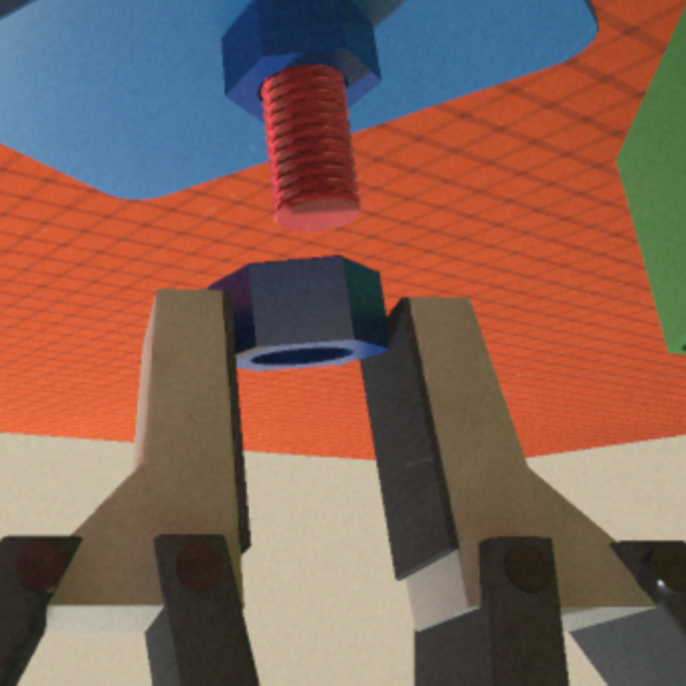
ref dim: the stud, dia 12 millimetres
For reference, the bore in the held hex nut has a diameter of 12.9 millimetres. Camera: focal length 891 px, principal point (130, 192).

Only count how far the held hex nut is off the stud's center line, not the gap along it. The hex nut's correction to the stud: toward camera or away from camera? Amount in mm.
Away from camera, 2 mm.
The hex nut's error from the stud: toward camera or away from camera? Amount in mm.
Toward camera, 2 mm.
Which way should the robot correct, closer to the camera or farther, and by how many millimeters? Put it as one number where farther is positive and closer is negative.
+2 mm
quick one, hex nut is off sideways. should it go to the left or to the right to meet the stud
to the right
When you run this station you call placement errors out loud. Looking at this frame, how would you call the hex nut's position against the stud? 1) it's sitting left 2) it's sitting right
1
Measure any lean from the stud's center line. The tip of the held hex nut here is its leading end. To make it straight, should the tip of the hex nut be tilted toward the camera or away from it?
The tip should be tilted 4° away from the camera.
